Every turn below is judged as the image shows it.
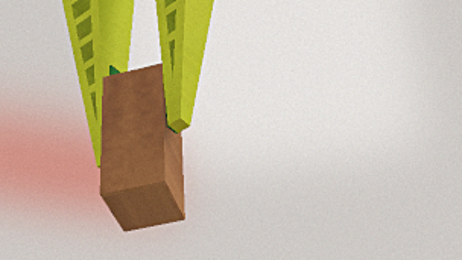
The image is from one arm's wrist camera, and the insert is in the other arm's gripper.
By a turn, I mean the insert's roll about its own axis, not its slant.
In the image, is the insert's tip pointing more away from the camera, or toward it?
Toward
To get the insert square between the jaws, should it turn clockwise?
No
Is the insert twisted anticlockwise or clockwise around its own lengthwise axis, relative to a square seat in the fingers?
Clockwise
